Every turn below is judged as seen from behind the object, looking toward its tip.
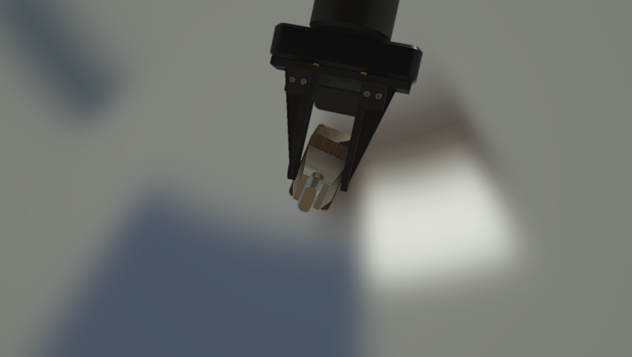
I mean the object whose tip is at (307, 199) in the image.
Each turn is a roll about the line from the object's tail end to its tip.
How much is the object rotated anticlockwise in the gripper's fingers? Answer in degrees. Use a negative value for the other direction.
14
